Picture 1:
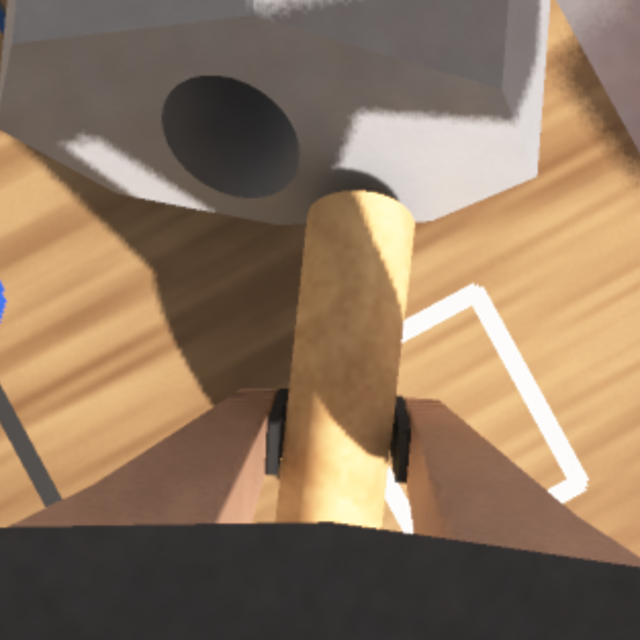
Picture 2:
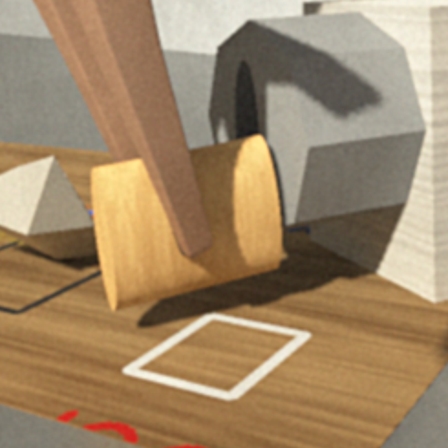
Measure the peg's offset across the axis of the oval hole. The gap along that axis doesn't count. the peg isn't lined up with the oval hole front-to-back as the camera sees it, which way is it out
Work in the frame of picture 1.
back, away from the camera

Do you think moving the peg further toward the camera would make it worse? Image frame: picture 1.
No

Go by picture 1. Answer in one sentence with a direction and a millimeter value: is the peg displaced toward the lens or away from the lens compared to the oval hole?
It is displaced 18 mm away from the lens.

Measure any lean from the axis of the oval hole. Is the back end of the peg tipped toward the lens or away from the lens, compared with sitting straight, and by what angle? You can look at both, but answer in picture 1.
Away from the lens, 4°

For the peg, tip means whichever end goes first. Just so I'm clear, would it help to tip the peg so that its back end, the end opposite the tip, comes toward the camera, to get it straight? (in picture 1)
Yes

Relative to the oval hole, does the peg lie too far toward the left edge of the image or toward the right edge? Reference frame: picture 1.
It lies too far toward the right edge.

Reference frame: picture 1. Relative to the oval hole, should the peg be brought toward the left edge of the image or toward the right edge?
It should be brought toward the left edge.

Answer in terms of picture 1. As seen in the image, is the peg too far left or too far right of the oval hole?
Too far right
